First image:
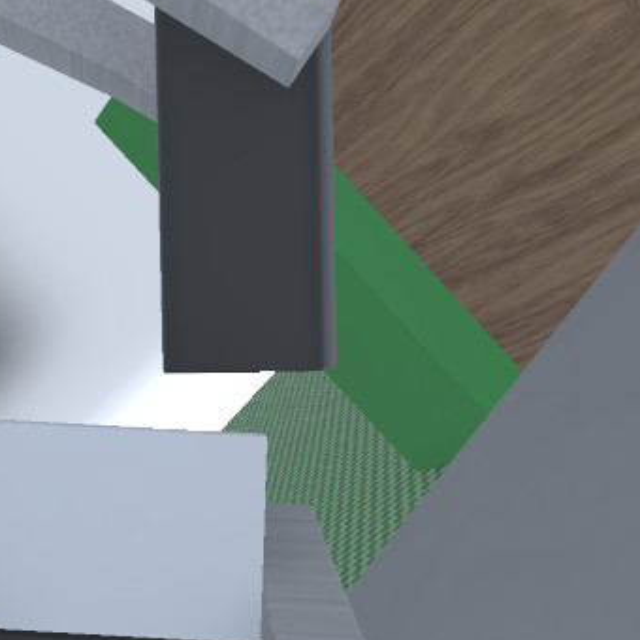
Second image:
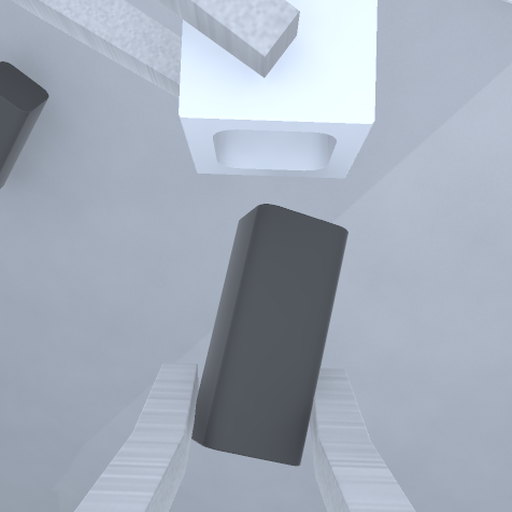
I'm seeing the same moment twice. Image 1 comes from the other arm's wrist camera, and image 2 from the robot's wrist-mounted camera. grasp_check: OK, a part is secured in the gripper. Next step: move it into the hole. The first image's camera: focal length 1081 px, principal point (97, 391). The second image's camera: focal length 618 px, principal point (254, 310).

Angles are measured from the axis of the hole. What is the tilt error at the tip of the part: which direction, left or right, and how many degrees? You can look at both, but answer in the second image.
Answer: Right, 10°
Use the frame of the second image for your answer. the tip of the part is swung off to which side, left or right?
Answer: right
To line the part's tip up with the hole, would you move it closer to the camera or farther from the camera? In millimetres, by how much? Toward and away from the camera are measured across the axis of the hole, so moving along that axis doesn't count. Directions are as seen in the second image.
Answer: 18.3 mm closer
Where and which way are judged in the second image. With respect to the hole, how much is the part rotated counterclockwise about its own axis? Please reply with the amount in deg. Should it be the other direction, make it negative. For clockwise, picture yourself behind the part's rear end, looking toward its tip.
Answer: -17
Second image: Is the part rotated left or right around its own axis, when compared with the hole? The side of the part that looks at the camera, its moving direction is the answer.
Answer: right
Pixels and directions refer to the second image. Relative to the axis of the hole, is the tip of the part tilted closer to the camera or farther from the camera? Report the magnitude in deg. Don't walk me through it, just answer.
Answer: 5° farther
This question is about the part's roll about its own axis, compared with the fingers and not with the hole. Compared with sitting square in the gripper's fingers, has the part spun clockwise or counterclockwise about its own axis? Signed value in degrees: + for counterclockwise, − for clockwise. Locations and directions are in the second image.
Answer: -18
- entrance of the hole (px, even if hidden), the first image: (120, 440)
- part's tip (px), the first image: (252, 370)
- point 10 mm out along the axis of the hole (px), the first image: (124, 367)
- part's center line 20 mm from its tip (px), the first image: (249, 228)
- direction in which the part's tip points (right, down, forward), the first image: [0.03, 1.00, 0.04]
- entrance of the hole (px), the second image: (273, 152)
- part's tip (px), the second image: (291, 226)
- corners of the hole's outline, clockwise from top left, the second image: (210, 128), (340, 133), (325, 171), (218, 167)
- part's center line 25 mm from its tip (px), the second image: (268, 329)
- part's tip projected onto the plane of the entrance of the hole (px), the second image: (293, 177)
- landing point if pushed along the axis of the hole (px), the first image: (249, 451)
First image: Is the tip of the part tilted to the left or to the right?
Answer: The tip is tilted to the right.
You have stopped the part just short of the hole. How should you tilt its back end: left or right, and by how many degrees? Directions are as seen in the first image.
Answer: Right, 4°
